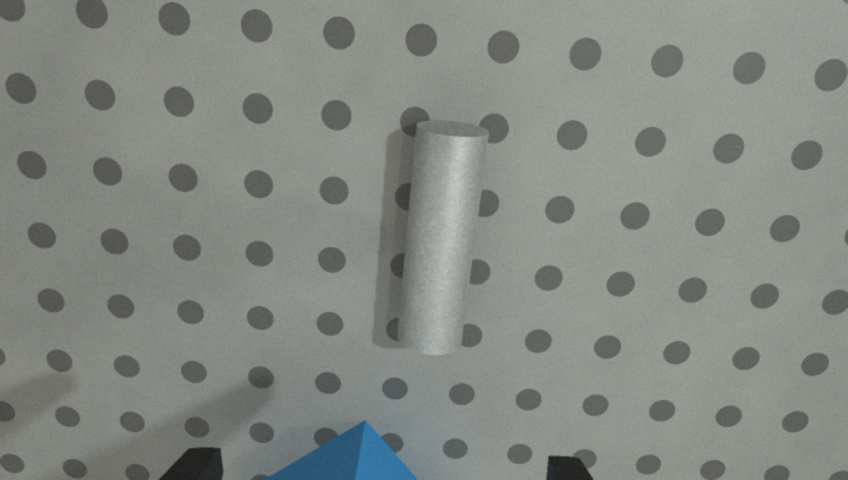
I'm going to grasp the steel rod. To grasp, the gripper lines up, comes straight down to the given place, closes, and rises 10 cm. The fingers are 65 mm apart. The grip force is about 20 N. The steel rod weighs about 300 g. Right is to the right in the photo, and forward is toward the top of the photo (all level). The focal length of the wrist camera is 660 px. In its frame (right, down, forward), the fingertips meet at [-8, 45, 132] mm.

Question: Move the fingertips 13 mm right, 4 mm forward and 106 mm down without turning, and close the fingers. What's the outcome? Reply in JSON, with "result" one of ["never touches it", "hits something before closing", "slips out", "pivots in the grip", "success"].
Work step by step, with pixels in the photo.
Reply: Open fingertips: [352, 245] and [539, 249]
Their height above the table: 20 mm
Way in: clear.
The fingers overlap it by 4 mm from their tips.
They meet a corner or a slope.
That's too steep for friction to hold.
Answer: {"result": "slips out"}

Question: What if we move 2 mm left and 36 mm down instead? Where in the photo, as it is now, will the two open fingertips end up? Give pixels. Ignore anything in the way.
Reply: [257, 363] and [516, 369]

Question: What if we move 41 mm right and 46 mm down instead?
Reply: [429, 344] and [676, 350]

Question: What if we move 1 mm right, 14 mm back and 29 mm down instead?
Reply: [268, 428] and [529, 435]

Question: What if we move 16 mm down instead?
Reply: [244, 412] and [536, 419]
